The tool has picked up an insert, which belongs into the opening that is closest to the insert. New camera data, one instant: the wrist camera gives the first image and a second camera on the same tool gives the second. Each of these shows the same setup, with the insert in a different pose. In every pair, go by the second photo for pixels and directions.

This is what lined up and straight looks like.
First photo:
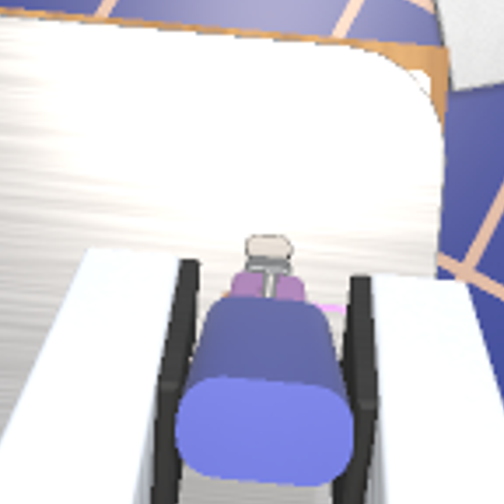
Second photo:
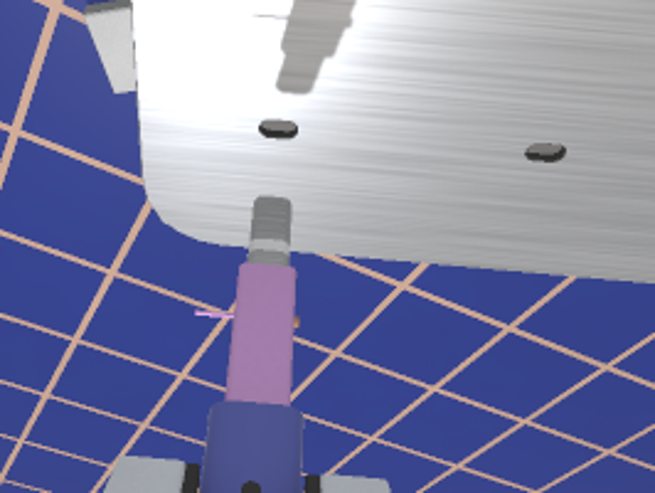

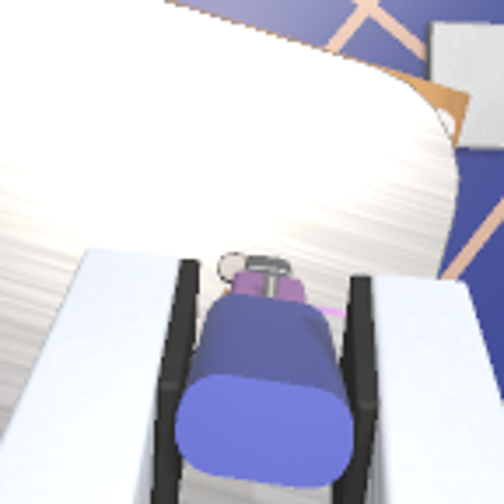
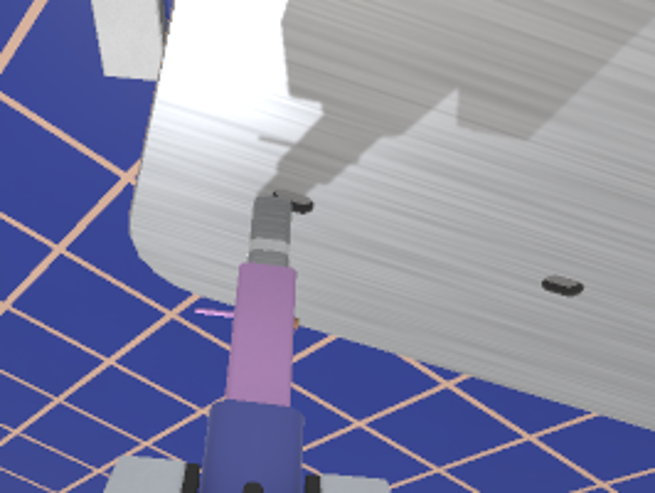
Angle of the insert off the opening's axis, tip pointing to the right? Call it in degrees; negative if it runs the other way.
-5

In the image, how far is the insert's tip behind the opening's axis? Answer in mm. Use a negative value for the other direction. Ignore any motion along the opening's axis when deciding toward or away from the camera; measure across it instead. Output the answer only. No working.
+0.9

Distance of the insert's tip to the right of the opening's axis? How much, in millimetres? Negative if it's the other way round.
-3.3

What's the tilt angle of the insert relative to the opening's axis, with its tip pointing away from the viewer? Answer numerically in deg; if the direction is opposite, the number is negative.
+2
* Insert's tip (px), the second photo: (272, 203)
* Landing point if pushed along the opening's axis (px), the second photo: (273, 201)
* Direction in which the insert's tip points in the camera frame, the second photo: [0.07, -0.75, 0.66]

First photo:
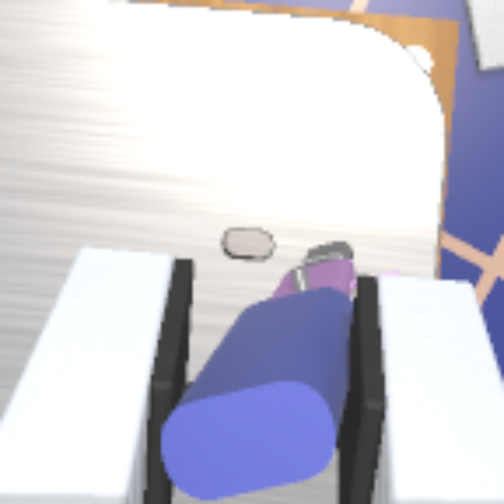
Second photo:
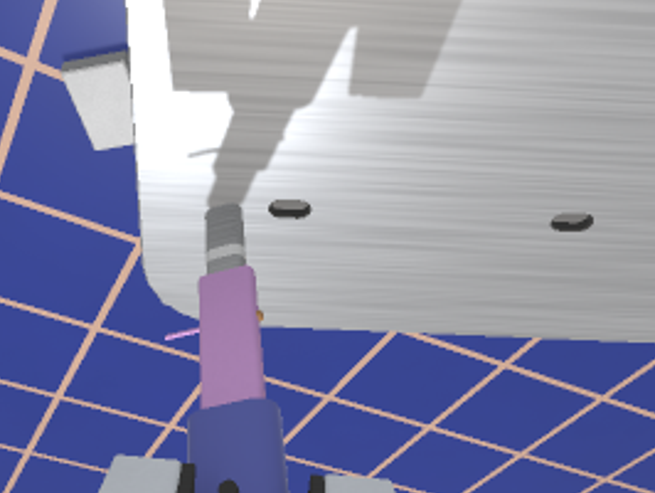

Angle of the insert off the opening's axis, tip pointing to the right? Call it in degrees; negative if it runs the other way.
-4

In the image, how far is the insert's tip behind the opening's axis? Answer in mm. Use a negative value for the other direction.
-0.8

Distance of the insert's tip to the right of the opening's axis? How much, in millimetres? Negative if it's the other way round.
-11.7

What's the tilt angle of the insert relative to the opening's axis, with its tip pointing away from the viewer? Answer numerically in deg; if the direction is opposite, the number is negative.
+1
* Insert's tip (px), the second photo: (223, 212)
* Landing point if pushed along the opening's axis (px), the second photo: (223, 205)
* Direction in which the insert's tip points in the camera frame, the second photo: [-0.05, -0.73, 0.69]

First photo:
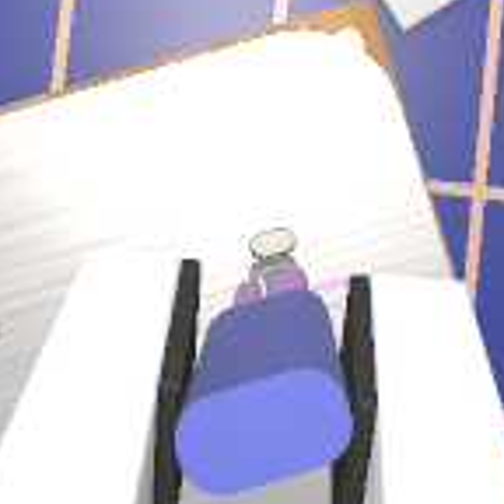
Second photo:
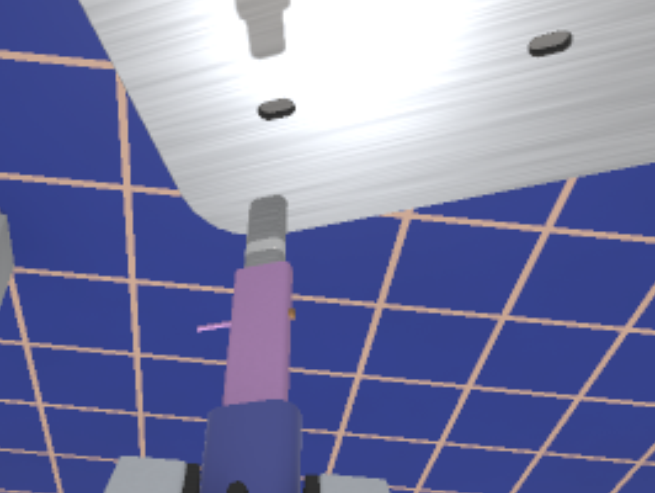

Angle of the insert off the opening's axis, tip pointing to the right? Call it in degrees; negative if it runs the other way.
0

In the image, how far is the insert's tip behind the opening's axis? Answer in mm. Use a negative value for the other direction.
+0.1

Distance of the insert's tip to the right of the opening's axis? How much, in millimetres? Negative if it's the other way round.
-0.1

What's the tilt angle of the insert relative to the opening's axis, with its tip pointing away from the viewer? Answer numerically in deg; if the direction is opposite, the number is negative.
0
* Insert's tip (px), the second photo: (268, 203)
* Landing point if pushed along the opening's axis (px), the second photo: (275, 109)
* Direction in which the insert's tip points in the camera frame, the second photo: [0.06, -0.75, 0.66]

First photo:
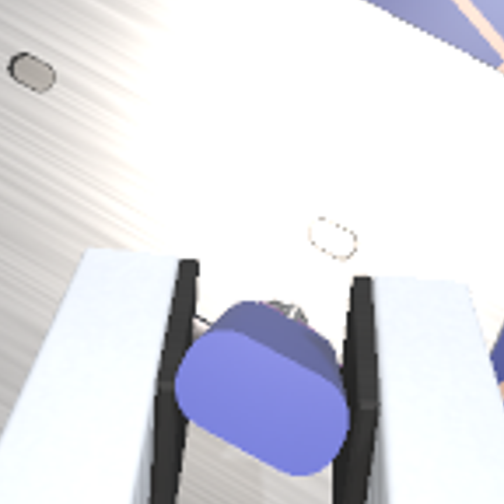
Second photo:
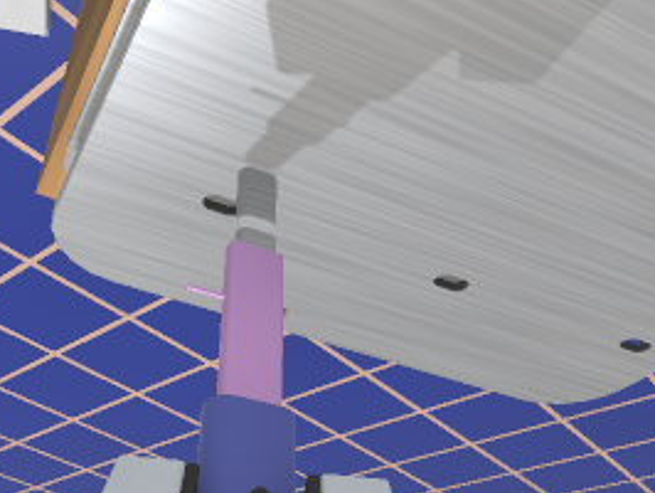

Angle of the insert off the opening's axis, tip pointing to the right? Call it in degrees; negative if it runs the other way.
0

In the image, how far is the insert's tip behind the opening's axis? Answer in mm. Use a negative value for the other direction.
-11.4

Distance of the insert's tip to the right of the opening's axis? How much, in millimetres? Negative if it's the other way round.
+5.7

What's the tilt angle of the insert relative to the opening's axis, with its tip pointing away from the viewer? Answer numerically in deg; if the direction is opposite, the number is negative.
0
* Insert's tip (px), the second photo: (257, 176)
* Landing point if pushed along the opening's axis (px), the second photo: (258, 163)
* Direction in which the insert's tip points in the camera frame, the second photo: [0.04, -0.82, 0.57]

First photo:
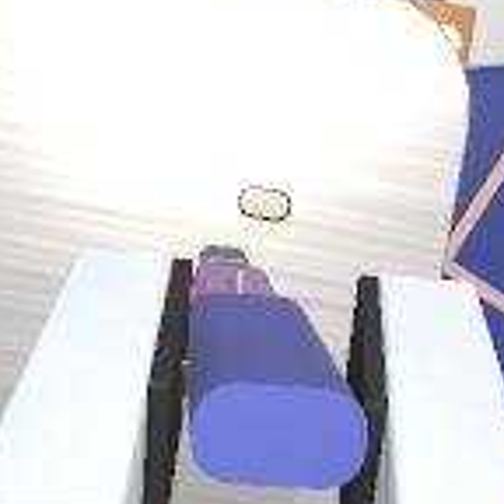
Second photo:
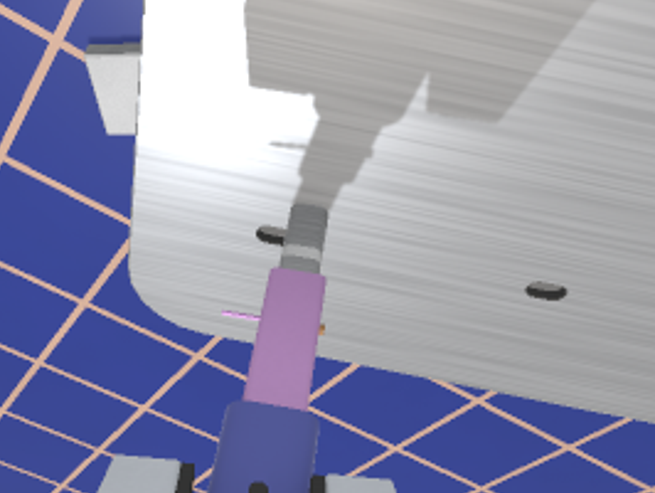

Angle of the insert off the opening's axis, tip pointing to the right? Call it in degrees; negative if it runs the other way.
+2

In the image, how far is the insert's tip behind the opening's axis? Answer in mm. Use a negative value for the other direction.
-7.9

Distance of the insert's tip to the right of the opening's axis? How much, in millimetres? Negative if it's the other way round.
+5.3

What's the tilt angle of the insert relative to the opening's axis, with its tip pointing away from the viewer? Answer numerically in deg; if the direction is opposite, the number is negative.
+1
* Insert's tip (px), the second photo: (309, 211)
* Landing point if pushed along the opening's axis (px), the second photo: (310, 208)
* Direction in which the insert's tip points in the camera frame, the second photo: [0.17, -0.73, 0.66]
